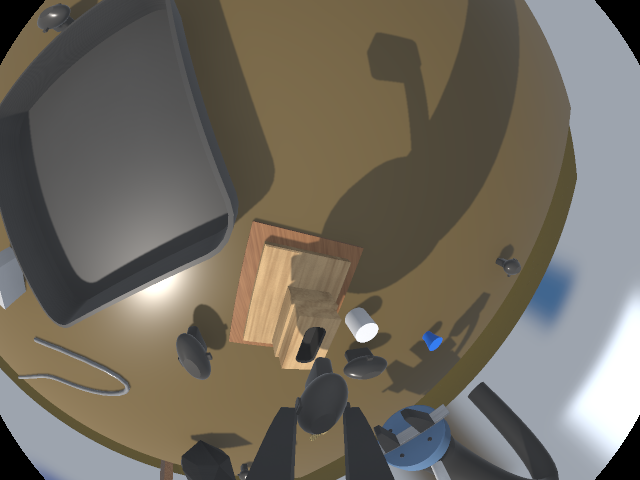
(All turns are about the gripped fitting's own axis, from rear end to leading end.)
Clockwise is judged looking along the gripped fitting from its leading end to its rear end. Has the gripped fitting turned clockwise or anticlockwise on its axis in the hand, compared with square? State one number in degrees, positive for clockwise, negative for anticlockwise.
-16.1
